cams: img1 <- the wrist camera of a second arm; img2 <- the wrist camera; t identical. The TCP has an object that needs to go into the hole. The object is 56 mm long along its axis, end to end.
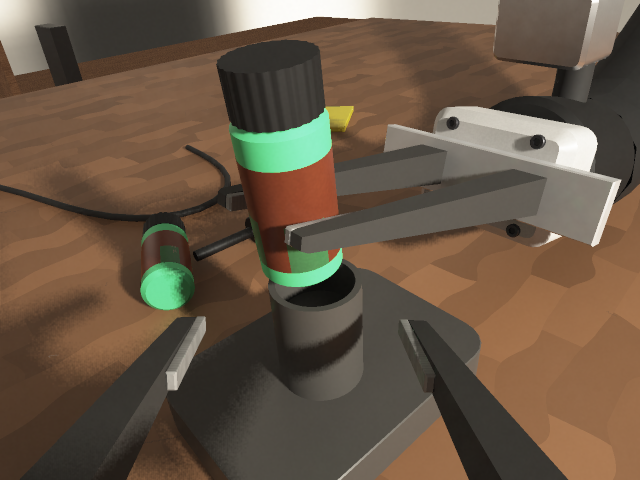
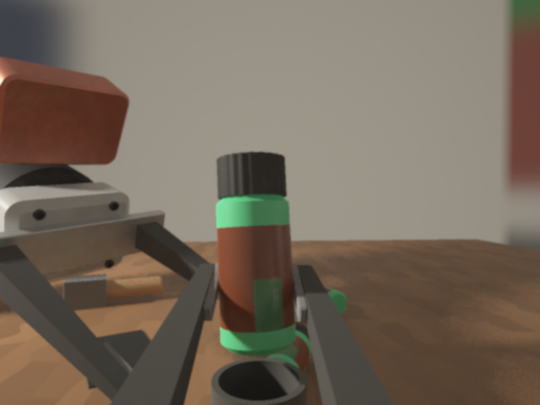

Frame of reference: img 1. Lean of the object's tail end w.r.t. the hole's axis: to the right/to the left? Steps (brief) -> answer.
Bottom at (302, 264)
50 mm back along its center line: (273, 85)
If it were straight, that would be at (285, 78)
The difference has a component of 12.2 px to the left
At about 4.64 px/mm, that's 12.2 / 4.64 = 2.6 mm
Its tail end leans asin(2.6 / 50) = 3° that way, so its bottom points to the right
Answer: left
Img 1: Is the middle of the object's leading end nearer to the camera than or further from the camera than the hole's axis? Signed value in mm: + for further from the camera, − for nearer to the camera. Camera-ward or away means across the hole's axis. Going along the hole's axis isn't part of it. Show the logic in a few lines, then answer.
Img 1: bottom at (302, 264), hole at (315, 280)
Img 2: bottom at (258, 345), hole at (259, 378)
Let g be the gap along the axis, d the offset away from img 1's camera, and s the offset to the right in img 1
s ≈ -3.1 mm
In img 1 it looks 4.8 mm out along the axis: 0.8 g + 0.6 d + 0.01 s = 4.8
In img 2 it looks 8.8 mm out along the axis: 0.9 g - 0.27 d - 0.35 s = 8.8
Solving: g = 7.8 mm, d = -2.4 mm
Answer: -2.4
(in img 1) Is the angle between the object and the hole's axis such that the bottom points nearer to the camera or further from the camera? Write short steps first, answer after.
If it were straight, the object would be seen about 55° from end-on
It's seen about 50° from end-on
Its tail end leans 55 - 50 = 5° nearer to the camera, so its bottom points further from the camera
Answer: further
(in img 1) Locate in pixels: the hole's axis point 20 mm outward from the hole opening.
(310, 220)
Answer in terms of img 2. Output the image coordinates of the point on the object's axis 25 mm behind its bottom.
(255, 261)
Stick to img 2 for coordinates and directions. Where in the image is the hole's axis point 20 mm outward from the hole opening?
(259, 309)
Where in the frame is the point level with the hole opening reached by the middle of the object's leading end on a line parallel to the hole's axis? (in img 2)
(258, 372)
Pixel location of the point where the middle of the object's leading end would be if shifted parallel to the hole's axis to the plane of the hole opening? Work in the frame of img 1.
(304, 286)
